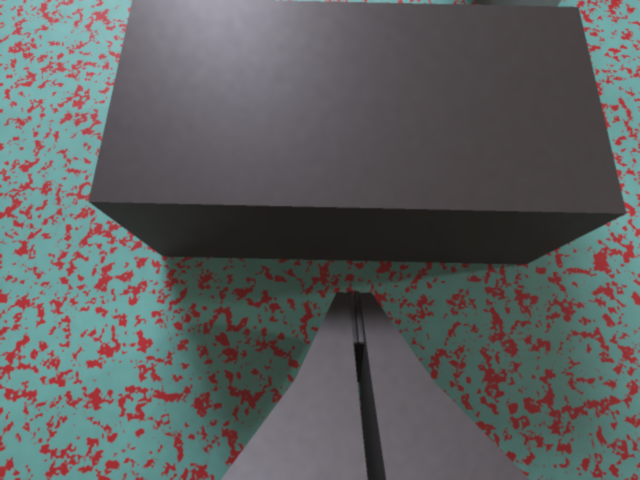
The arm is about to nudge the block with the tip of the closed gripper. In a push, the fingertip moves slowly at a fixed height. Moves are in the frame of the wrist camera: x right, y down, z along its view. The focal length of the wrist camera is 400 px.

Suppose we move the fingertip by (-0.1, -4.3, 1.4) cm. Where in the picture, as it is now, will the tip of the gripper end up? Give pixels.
(344, 172)

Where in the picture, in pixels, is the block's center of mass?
(349, 144)

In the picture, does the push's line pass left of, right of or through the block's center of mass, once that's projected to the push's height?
Through it

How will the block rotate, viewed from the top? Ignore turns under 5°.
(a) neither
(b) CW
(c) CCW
a

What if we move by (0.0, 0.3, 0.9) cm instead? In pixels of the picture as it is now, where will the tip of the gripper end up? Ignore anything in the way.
(349, 314)

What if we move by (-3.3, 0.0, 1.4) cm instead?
(247, 303)
